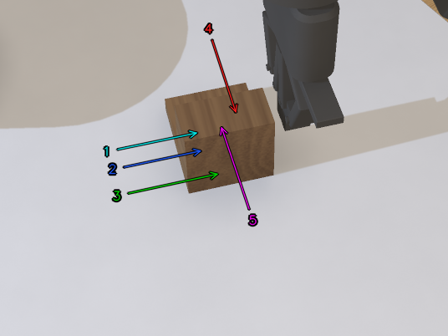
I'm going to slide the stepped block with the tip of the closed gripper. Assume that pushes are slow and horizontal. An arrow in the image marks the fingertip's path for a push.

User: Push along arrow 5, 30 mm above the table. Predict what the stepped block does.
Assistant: It slides along with almost no turn.
